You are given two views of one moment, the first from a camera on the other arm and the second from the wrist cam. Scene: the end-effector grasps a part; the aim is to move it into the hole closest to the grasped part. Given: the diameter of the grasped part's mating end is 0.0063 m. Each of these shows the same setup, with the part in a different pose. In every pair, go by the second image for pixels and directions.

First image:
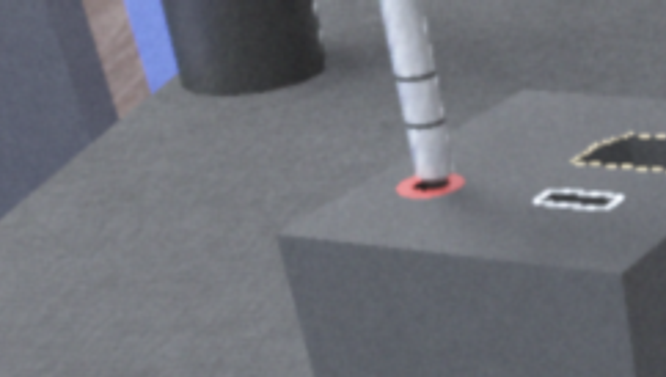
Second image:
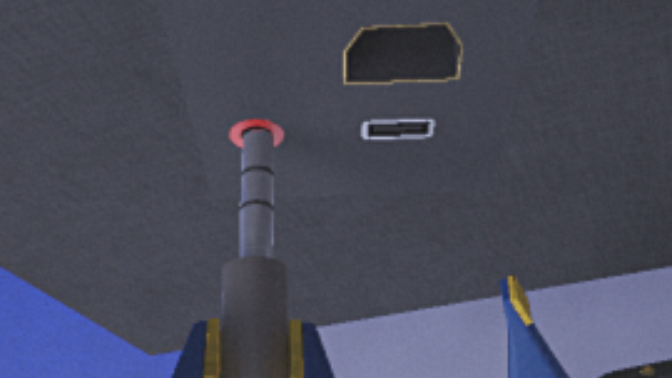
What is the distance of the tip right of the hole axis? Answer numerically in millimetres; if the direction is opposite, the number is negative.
+0.4
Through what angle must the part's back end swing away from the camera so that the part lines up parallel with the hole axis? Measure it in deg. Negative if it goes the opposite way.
+0.3
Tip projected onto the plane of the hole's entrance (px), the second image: (258, 131)

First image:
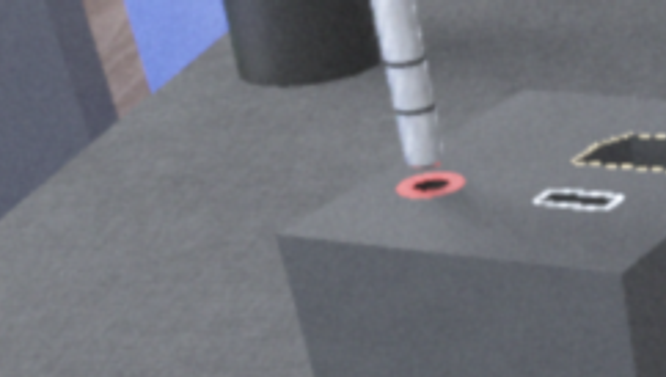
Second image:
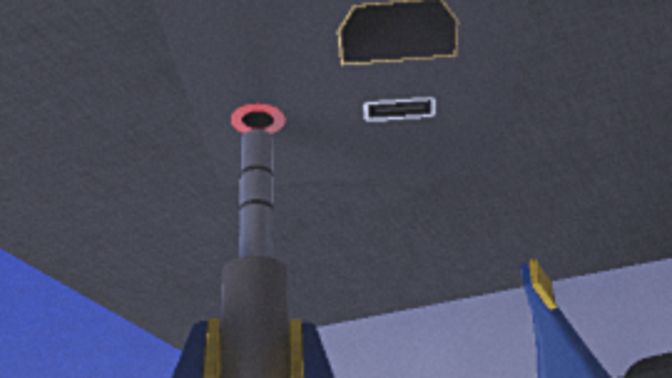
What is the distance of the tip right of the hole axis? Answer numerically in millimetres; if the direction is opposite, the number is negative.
0.0
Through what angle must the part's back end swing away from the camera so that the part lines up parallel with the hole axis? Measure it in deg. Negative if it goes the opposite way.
0.0
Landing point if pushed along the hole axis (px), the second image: (257, 119)

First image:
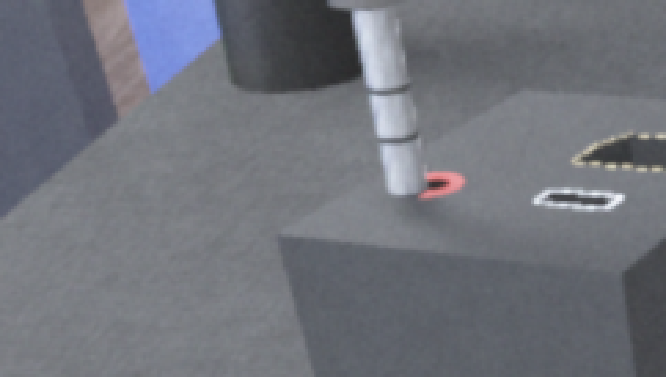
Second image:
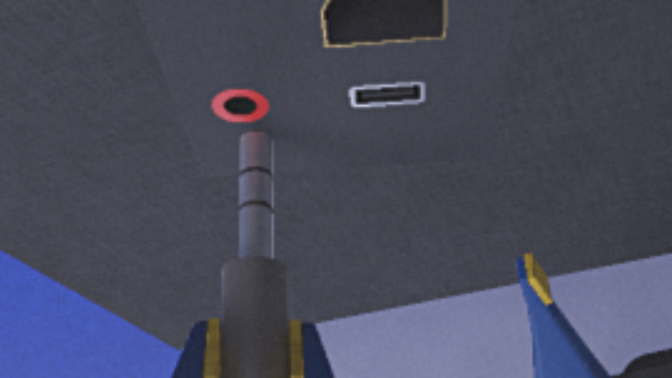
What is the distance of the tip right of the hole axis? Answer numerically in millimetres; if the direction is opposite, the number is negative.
+3.2
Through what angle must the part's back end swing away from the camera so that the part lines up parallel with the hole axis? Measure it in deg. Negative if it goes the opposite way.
+1.1
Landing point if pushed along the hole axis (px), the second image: (256, 129)
